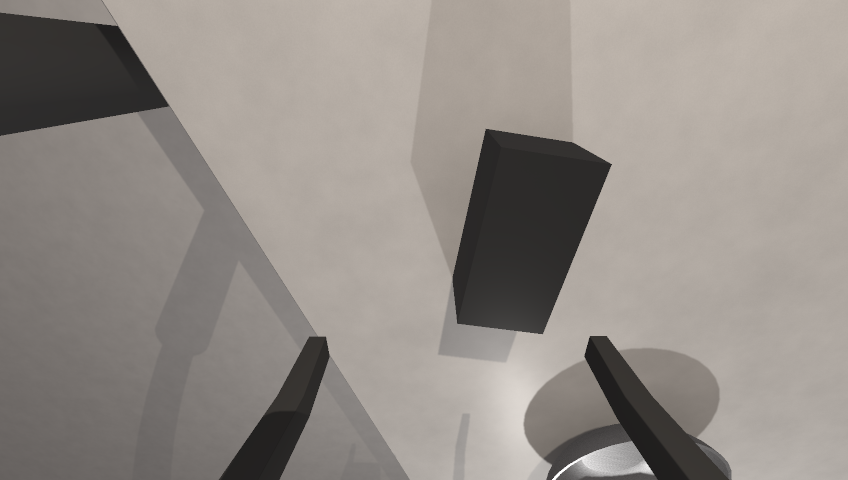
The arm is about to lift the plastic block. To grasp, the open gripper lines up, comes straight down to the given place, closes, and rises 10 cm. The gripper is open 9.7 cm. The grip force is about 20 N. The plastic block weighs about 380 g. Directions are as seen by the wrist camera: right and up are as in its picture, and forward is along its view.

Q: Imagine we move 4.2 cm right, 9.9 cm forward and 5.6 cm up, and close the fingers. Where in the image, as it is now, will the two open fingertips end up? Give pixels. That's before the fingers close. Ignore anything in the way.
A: (432, 215) and (579, 214)

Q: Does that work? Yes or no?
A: Yes

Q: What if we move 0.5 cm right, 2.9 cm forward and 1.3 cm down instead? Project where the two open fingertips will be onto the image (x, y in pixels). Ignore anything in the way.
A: (356, 354) and (567, 354)

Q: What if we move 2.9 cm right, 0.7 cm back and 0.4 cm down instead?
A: (402, 364) and (677, 364)

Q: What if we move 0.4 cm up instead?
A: (327, 337) and (586, 336)

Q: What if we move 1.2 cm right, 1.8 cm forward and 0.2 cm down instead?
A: (368, 339) and (595, 339)

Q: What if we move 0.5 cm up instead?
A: (327, 332) and (586, 332)

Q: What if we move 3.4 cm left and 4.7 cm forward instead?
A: (287, 318) and (476, 318)

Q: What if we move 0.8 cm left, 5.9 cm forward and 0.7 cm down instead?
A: (342, 325) and (520, 325)

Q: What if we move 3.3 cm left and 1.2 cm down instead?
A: (240, 379) and (497, 379)
